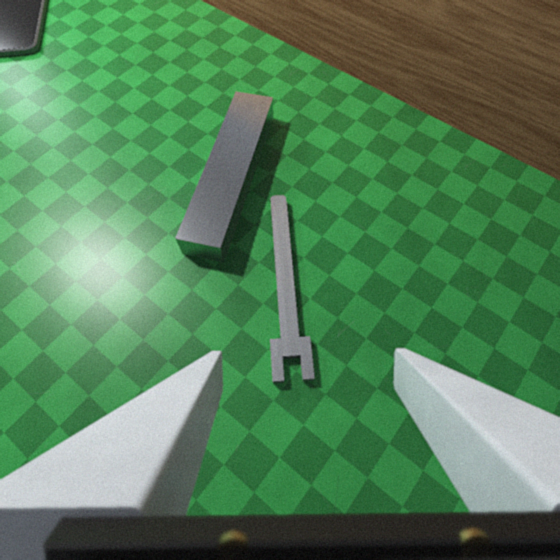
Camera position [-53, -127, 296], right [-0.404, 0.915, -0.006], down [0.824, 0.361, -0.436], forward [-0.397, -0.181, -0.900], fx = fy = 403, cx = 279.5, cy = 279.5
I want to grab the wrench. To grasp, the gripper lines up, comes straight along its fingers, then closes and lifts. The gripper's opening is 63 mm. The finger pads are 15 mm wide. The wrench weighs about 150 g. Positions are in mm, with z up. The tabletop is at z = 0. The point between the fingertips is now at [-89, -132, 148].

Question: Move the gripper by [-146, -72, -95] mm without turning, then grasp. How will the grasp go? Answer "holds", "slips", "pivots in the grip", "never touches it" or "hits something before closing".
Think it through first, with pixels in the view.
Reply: Open fingertips: [243, 184] and [326, 183]
Their height above the table: 54 mm
Way in: clear.
Between the pads: nothing. They close 51 mm short of it.
Answer: never touches it

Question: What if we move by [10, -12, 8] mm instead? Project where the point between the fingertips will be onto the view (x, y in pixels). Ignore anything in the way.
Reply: [267, 376]

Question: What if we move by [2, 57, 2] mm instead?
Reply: [462, 442]

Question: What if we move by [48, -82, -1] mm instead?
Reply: [48, 399]

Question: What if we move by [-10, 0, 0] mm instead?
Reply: [318, 343]
